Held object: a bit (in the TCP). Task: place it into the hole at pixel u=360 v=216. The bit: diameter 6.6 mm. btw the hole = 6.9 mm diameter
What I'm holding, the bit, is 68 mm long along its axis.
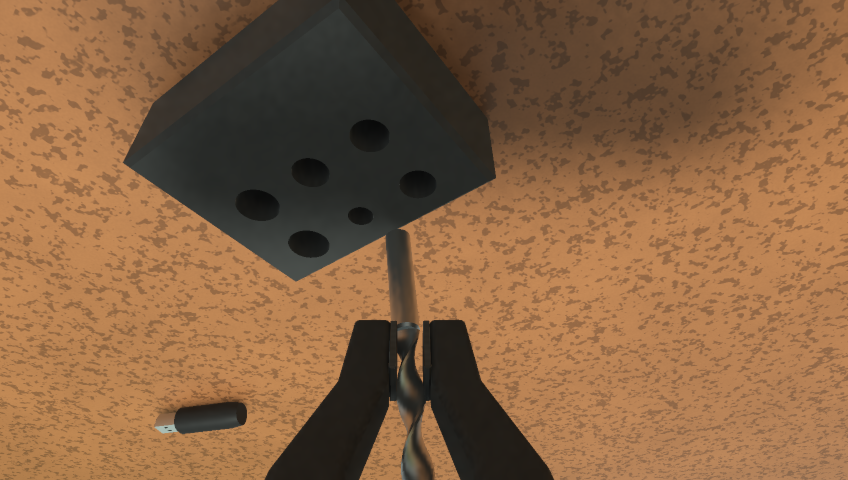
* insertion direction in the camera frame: [-0.01, -0.74, 0.67]
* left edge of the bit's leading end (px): [387, 235]
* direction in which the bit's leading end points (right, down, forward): [-0.09, -0.74, 0.67]
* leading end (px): [397, 235]
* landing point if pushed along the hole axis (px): [398, 217]
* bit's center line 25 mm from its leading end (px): [404, 313]
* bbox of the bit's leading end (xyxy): [387, 228, 407, 242]
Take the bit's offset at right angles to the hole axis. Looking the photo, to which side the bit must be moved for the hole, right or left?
Left
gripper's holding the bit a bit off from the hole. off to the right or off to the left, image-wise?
to the right
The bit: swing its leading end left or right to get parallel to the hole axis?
right
